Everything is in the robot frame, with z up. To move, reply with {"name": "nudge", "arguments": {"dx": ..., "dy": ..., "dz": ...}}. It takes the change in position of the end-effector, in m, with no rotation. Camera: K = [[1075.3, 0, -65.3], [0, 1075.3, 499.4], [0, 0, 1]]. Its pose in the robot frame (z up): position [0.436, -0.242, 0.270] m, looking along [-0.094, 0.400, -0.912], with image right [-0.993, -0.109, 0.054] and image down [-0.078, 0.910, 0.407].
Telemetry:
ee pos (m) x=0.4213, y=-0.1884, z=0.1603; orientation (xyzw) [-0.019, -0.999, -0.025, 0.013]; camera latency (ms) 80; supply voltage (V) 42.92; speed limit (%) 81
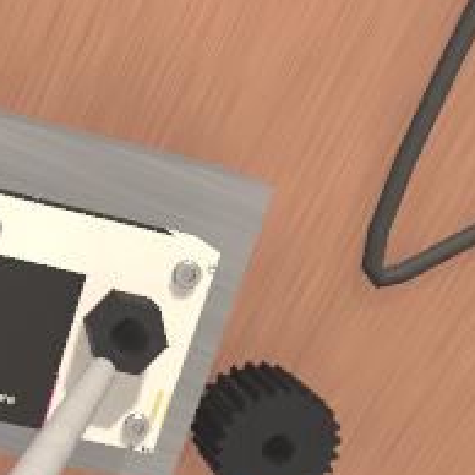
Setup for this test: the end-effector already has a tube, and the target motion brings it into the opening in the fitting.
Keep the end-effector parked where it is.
{"name": "nudge", "arguments": {"dx": 0.0000, "dy": 0.0000, "dz": 0.0000}}
